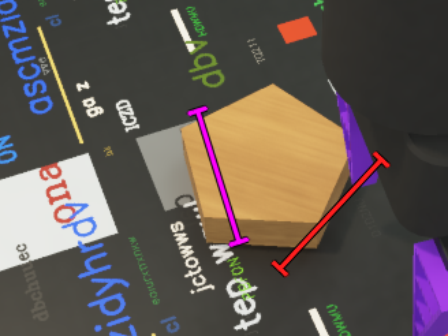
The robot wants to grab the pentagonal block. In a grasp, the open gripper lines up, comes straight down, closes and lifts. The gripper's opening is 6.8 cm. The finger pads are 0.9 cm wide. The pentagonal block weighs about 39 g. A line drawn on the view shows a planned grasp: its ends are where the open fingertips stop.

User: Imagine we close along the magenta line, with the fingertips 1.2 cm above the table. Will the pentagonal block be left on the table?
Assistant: No.
